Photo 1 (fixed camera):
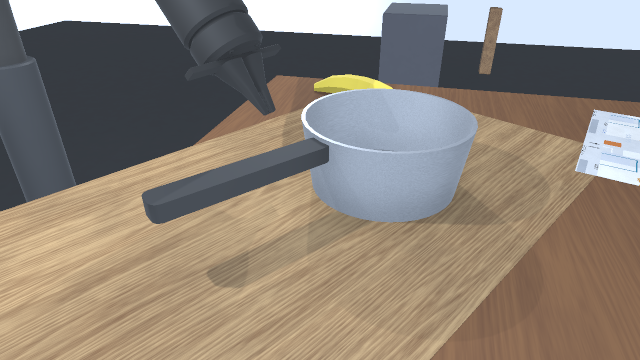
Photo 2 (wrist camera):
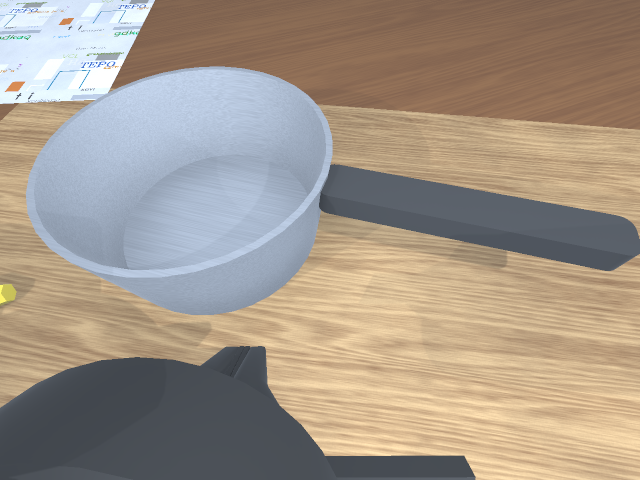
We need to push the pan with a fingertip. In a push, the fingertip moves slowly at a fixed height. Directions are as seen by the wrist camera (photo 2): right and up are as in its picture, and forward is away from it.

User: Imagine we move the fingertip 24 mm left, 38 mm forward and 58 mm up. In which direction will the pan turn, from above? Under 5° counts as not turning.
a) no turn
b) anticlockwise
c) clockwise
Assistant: a

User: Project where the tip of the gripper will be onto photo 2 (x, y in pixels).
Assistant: [215, 207]

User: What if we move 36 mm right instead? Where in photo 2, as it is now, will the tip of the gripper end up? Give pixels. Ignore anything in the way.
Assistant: [341, 350]

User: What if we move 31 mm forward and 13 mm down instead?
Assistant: [260, 356]
